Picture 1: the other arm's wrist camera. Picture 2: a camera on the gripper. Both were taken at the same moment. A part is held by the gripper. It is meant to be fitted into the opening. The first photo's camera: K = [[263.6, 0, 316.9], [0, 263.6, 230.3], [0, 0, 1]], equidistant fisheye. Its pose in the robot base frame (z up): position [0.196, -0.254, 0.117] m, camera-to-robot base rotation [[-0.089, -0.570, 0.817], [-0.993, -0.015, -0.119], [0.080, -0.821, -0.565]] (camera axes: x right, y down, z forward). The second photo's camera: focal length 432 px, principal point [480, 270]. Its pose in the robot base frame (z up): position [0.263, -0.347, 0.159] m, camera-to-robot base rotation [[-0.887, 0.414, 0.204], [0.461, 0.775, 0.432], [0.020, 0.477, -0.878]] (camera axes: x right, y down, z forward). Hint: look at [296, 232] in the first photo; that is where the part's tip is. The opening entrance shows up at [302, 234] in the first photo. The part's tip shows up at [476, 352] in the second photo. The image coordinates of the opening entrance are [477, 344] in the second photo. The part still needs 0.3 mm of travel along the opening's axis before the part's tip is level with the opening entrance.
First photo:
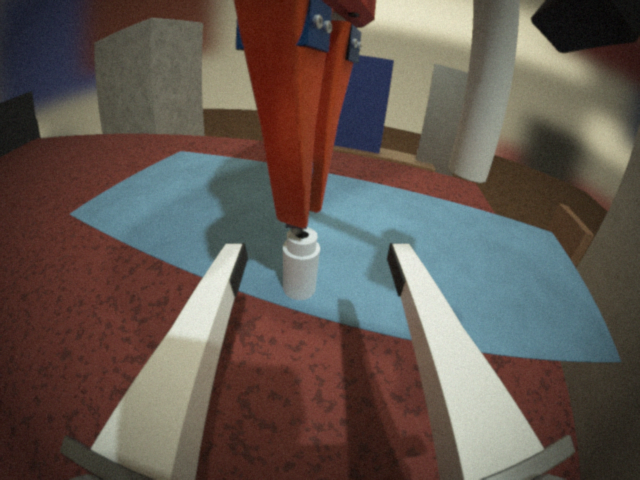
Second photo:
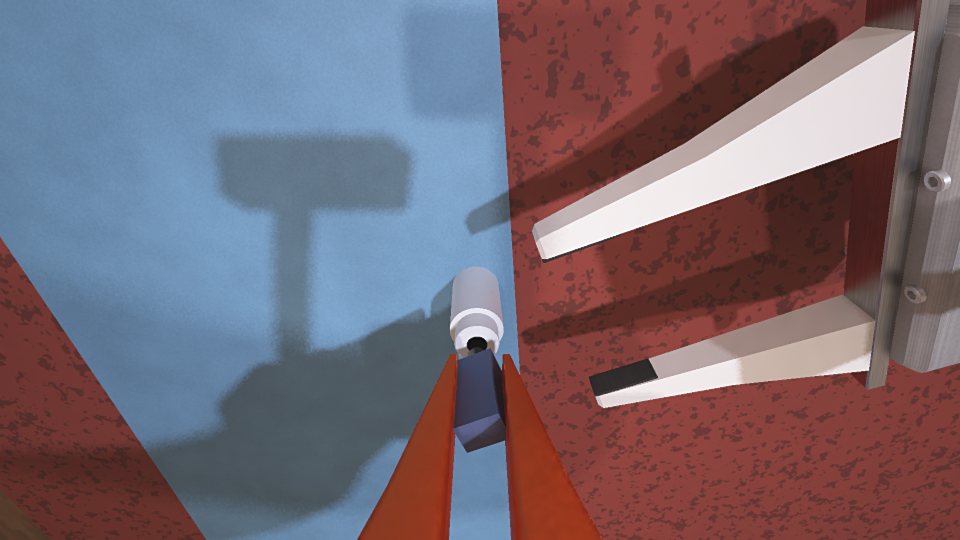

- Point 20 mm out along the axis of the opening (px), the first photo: [304, 199]
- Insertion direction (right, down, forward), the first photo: [-0.08, 0.82, 0.56]
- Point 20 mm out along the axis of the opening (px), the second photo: [477, 385]
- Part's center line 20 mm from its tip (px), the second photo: [479, 393]
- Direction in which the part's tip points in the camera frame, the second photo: [-0.05, -0.45, 0.89]
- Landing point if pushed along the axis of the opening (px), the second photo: [476, 352]
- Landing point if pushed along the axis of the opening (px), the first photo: [296, 232]

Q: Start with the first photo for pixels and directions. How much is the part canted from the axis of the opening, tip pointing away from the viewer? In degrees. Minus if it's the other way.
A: 2

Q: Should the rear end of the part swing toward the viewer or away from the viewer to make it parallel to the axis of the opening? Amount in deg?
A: 2 deg away

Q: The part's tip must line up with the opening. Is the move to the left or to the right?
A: Right

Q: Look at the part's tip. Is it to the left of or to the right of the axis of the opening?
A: Left

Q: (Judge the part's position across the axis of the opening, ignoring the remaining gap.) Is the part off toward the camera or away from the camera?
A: away from the camera

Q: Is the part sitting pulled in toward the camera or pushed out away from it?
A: Pushed out away from the camera, 1.5 mm.

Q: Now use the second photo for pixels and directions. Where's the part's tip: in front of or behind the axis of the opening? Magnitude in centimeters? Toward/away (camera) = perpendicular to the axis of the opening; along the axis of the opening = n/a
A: 0.33 cm behind

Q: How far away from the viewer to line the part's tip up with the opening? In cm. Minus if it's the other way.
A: -0.33
